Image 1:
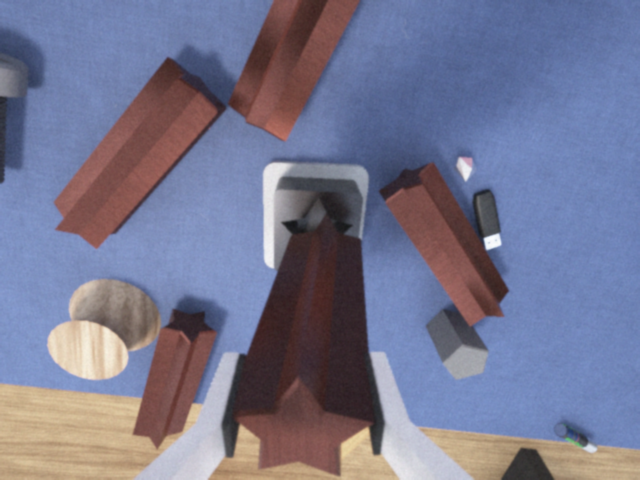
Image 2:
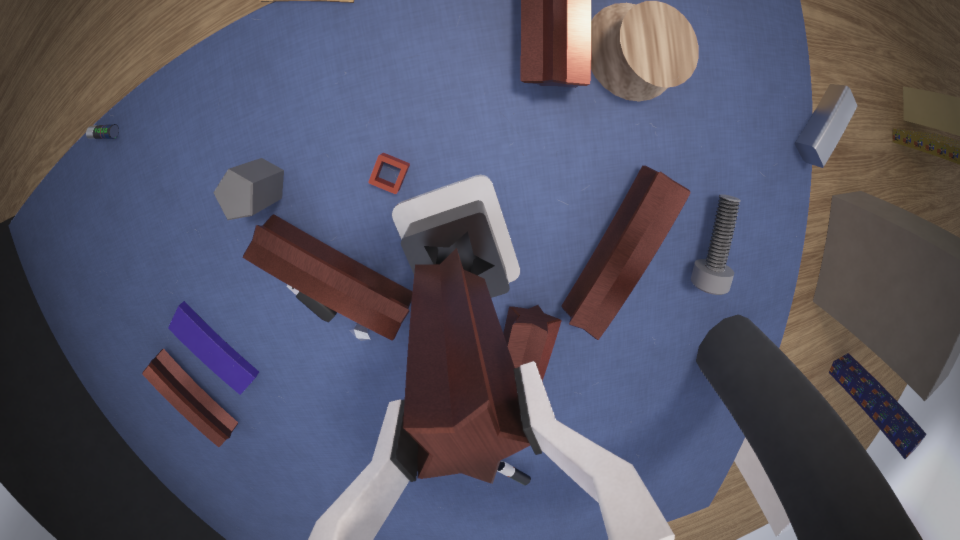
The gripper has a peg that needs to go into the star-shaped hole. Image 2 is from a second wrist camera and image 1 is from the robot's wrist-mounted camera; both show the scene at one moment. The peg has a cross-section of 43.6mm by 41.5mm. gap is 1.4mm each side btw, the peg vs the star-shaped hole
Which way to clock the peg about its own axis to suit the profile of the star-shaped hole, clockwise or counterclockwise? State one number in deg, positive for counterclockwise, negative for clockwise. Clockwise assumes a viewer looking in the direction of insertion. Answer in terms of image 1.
-2
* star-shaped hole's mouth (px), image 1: (316, 234)
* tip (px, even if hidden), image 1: (325, 246)
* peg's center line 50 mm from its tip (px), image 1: (319, 289)
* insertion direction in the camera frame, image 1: [-0.03, -0.42, 0.91]
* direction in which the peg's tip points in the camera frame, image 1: [0.07, -0.42, 0.91]
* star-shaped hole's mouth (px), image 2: (456, 266)
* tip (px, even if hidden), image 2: (447, 281)
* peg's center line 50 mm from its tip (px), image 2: (452, 322)
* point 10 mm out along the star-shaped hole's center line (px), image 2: (455, 273)
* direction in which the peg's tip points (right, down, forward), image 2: [-0.13, -0.39, 0.91]
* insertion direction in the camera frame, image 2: [-0.03, -0.42, 0.91]
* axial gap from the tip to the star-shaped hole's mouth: 18.0 mm
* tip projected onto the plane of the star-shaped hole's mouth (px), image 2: (448, 269)
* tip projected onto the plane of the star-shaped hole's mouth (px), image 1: (324, 234)

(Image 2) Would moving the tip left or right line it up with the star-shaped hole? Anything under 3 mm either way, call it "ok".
right

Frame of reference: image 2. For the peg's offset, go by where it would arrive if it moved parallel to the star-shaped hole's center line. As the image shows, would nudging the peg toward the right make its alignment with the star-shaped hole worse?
No
